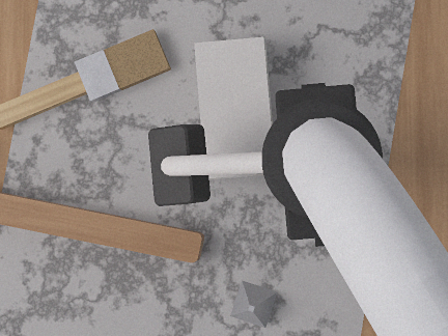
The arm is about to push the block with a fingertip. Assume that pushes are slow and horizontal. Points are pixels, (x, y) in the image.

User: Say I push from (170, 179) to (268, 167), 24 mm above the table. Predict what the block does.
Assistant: It slides, and turns counterclockwise by about 40° (seen from above).
